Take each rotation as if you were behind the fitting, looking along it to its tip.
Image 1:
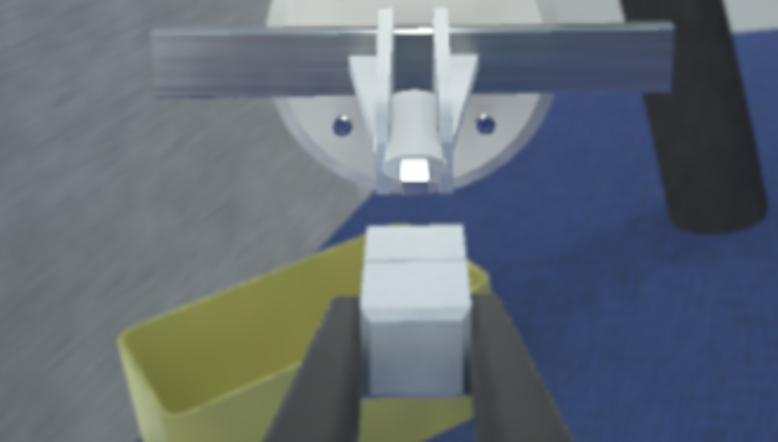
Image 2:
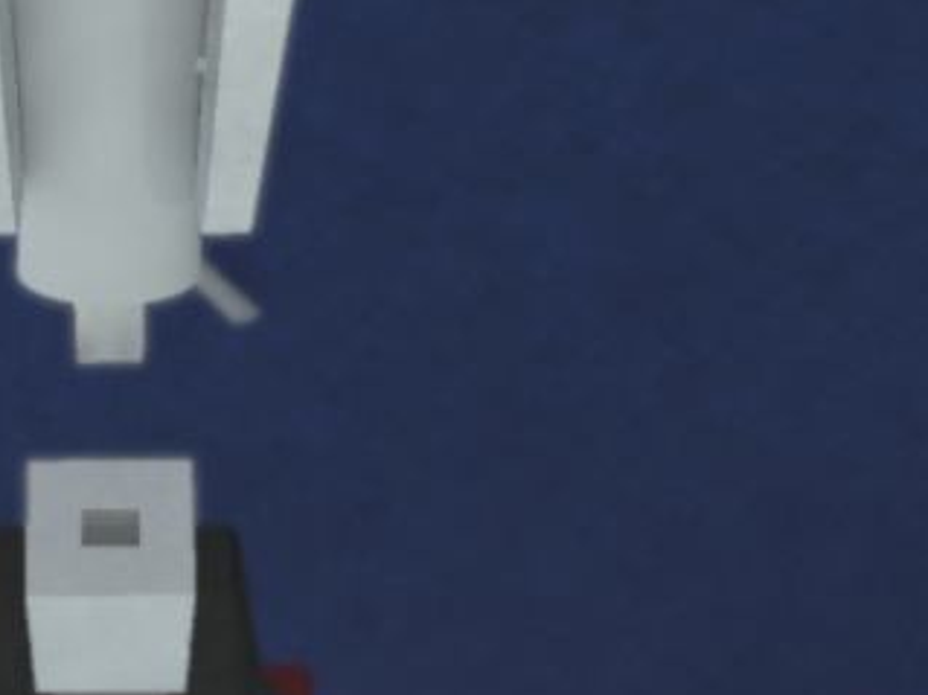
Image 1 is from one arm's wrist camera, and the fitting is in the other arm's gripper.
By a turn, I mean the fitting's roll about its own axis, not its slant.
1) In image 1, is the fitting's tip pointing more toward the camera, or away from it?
toward
